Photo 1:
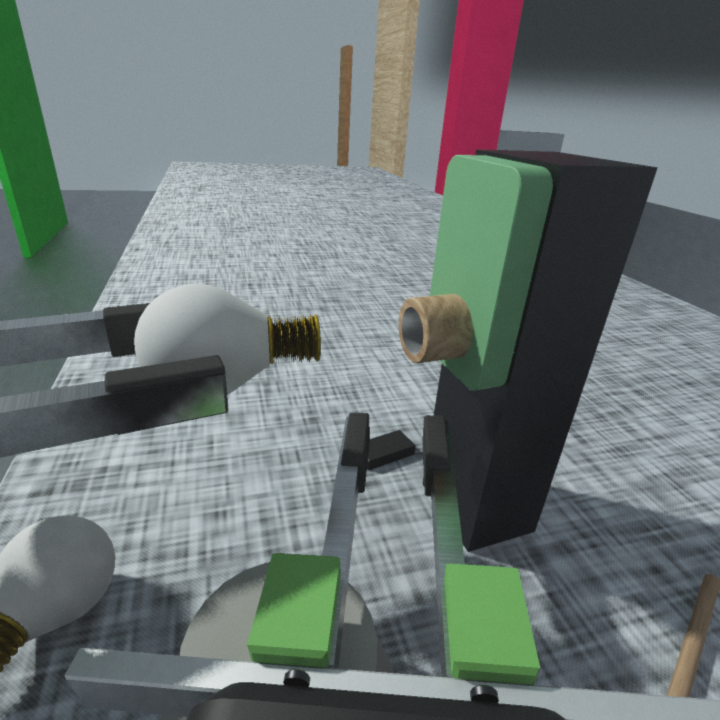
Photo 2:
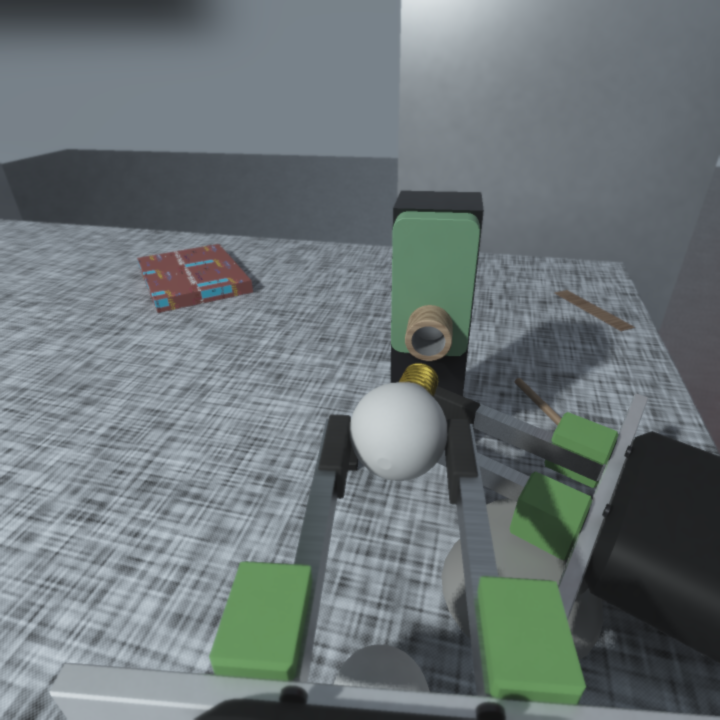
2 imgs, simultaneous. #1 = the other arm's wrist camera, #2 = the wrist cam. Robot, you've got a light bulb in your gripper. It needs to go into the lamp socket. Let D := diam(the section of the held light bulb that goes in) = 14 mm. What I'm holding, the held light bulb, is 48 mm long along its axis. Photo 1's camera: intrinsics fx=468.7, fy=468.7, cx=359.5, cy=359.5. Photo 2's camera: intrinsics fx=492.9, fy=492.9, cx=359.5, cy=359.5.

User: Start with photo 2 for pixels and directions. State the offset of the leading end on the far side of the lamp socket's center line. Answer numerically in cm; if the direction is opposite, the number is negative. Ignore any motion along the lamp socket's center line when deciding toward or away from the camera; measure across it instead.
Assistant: -0.06
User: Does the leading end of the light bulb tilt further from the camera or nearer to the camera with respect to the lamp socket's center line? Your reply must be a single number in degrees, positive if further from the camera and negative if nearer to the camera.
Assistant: -1.0
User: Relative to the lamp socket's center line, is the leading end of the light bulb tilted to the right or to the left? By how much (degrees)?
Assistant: Right, 9.3°
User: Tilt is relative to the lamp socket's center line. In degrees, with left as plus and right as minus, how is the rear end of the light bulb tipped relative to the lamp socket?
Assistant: +9.3°
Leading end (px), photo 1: x=318, y=338
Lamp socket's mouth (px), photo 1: x=412, y=330
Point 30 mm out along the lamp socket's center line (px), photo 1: x=317, y=341
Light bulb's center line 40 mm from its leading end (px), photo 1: x=170, y=344
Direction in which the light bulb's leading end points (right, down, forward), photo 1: [0.98, -0.05, 0.19]
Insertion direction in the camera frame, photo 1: [0.93, -0.12, 0.33]
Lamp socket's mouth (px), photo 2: x=428, y=341
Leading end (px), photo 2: x=421, y=377
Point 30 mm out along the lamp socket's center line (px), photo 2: x=423, y=380
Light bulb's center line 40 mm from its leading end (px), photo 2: x=391, y=446
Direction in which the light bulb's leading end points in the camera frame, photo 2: [0.33, -0.51, 0.79]
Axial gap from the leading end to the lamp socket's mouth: 2.95 cm
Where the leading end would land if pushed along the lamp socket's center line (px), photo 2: x=426, y=340
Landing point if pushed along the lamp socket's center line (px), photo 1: x=410, y=327
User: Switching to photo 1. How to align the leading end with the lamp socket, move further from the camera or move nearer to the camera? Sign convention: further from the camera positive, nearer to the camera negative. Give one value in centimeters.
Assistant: -0.06
